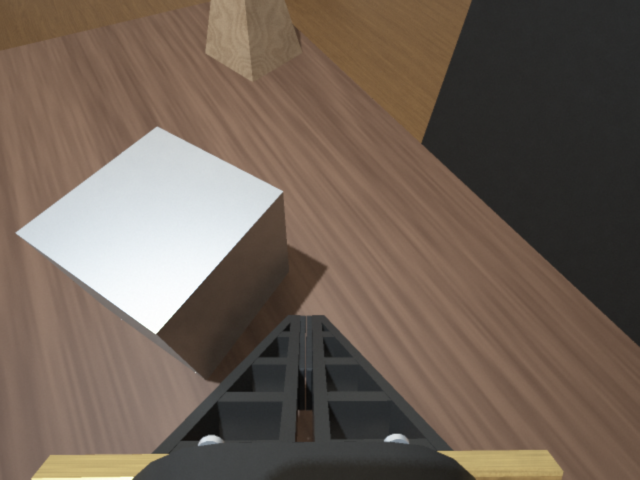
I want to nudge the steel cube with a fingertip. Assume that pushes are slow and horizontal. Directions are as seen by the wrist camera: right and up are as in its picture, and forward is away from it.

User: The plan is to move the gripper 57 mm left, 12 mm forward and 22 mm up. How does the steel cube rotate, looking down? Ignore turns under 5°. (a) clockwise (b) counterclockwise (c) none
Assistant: a
